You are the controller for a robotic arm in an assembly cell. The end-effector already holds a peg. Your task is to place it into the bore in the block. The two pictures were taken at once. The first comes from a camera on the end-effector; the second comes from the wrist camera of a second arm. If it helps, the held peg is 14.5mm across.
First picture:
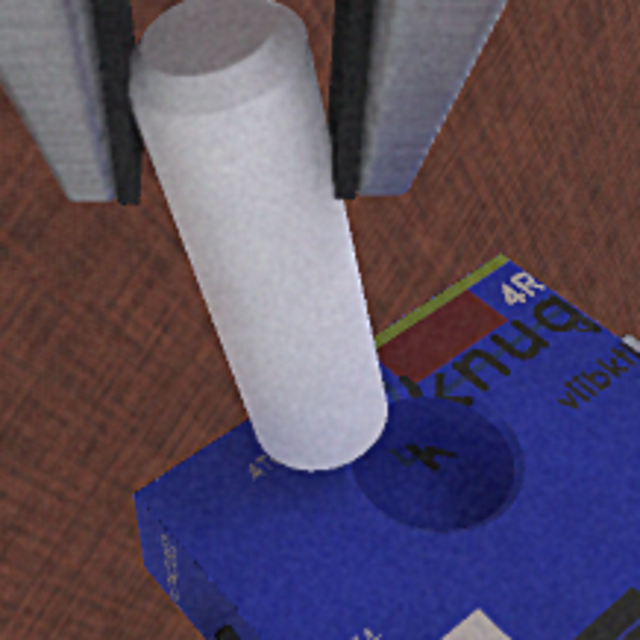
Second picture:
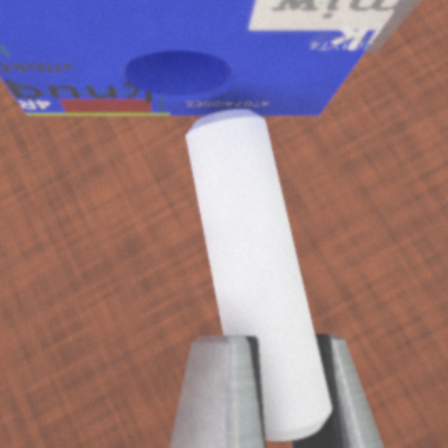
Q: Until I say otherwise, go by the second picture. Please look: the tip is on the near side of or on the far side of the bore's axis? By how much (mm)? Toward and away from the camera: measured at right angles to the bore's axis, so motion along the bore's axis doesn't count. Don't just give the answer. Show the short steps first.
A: The second picture: tip at (223,118), bore at (177,79)
The first picture: tip at (323,424), bore at (433,455)
Let g be the gap along the axis, d the offset away from the second picture's camera, and s the offset to the right in the second picture
s ≈ 7.8 mm
In the second picture it looks 7.1 mm out along the axis: 0.9 g + 0.43 d - 0.02 s = 7.1
In the first picture it looks -12.2 mm across the axis (right is positive): -0.85 d - 0.53 s = -12.2
Solving: g = 3.5 mm, d = 9.5 mm
Answer: 9.5 mm to the far side

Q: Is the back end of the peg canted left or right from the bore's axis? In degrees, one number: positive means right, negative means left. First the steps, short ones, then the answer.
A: Tip at (223,118)
50 mm back along its center line: (286,420)
If it were straight, that would be at (235,437)
The difference has a component of 56.1 px right
At about 6.63 px/mm, that's 56.1 / 6.63 = 8.5 mm
Its back end leans asin(8.5 / 50) = 10° that way, so its tip points left
Answer: 10

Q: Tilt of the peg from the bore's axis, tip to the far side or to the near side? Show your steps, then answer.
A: If it were straight, the peg would be seen about 69° from end-on
It's seen about 77° from end-on
Its back end leans 77 - 69 = 8° to the far side, so its tip points to the near side
Answer: near side

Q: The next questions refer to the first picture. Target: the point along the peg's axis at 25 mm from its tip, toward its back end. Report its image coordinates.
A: (277,268)

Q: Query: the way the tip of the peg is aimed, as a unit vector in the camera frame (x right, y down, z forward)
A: [0.23, 0.63, 0.74]

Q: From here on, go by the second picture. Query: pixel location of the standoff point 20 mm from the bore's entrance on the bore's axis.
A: (177,196)

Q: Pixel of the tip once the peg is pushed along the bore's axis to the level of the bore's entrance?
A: (222,100)

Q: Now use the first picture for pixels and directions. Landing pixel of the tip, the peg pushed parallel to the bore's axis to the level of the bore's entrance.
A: (321,443)

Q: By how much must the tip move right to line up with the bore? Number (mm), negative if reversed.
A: 12.3

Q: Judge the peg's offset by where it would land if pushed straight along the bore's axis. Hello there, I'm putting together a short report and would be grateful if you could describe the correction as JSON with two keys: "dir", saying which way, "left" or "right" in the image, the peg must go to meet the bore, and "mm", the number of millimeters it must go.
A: {"dir": "right", "mm": 12.3}
